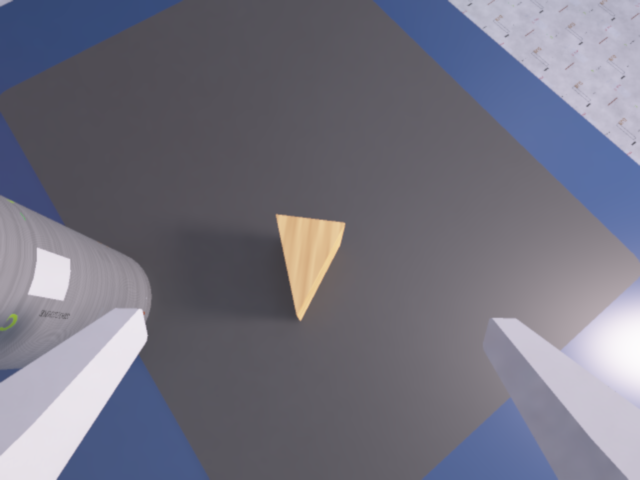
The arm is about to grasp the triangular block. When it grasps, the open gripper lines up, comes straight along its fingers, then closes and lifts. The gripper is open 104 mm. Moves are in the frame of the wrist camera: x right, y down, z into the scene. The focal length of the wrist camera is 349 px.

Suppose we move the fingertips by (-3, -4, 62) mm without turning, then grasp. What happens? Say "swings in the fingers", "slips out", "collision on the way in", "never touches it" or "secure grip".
slips out

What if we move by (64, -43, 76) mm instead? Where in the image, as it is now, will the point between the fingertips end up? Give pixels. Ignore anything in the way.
(440, 208)

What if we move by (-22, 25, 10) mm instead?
(251, 393)

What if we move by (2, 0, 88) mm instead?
(321, 287)

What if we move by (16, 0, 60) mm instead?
(349, 295)

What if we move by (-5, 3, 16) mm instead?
(302, 325)

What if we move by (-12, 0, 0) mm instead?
(277, 327)
